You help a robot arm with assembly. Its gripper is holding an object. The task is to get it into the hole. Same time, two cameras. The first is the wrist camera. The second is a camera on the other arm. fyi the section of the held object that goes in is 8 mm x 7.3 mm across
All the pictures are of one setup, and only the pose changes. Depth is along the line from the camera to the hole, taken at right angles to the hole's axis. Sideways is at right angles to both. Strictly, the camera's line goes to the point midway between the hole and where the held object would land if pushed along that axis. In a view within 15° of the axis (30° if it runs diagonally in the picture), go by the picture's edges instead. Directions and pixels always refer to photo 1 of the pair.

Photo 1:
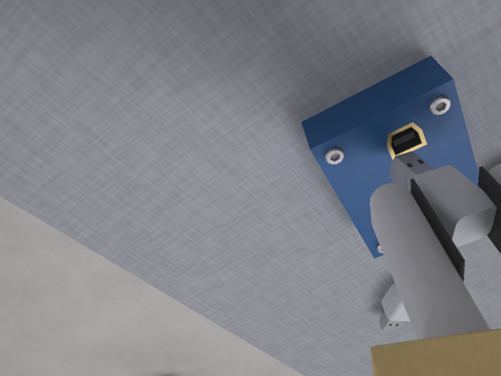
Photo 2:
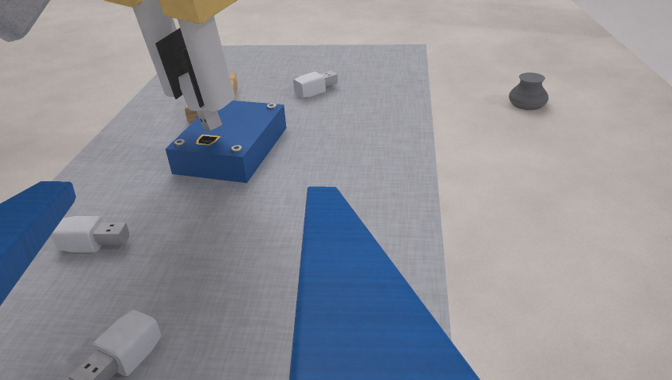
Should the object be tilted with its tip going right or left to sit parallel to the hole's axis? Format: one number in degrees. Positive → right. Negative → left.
13.4
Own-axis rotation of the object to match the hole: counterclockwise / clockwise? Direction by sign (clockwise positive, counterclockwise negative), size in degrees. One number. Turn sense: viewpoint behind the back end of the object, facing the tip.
-23.8

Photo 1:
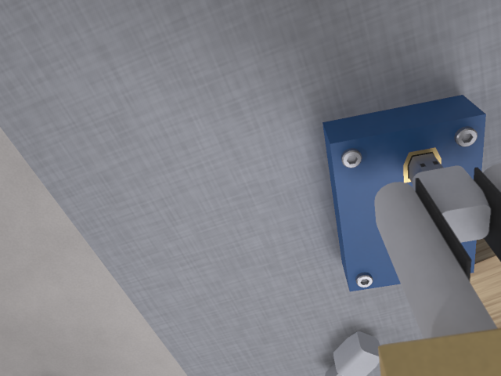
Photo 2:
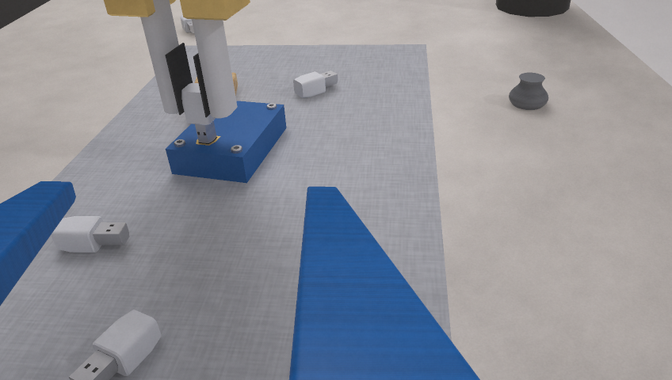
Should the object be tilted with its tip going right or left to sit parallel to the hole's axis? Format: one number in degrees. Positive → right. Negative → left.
0.0
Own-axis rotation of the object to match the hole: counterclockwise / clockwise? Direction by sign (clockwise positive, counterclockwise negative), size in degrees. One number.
0.0
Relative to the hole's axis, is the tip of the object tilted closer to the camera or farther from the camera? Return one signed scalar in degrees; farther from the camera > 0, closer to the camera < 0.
0.0

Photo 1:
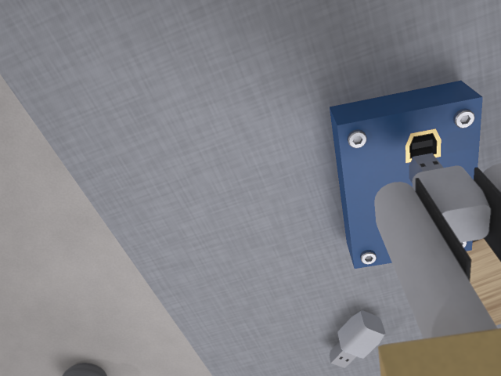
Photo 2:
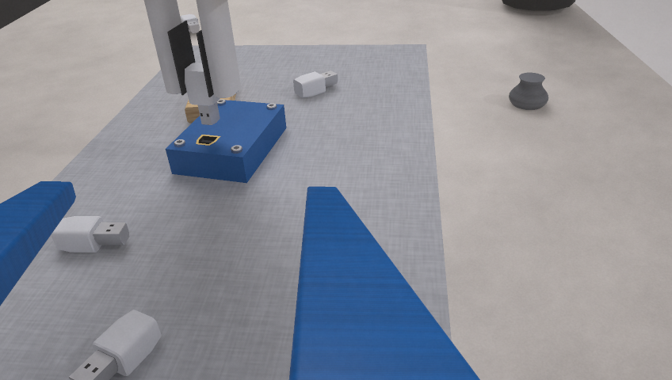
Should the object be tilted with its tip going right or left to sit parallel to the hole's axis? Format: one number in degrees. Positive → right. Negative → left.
0.0
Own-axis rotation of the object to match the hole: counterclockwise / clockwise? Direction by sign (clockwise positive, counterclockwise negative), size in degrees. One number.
0.0
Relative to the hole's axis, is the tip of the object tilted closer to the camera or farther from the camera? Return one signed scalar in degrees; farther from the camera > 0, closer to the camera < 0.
0.0

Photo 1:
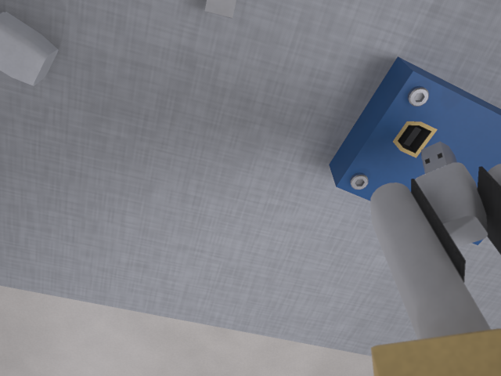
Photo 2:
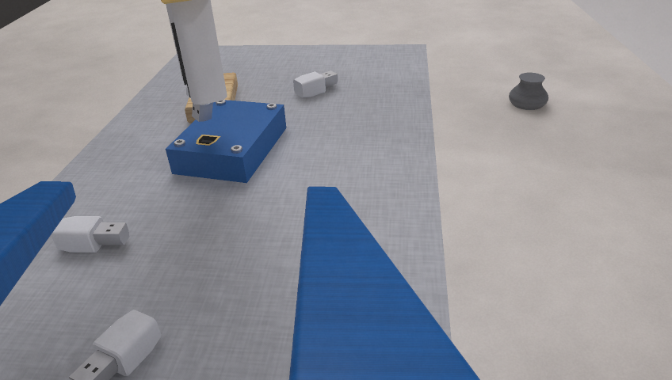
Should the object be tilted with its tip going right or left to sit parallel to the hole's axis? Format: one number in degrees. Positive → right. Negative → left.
-14.6
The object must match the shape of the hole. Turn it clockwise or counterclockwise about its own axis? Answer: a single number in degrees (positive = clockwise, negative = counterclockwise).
-25.4
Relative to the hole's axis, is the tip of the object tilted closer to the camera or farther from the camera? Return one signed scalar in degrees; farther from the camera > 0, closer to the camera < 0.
-6.0
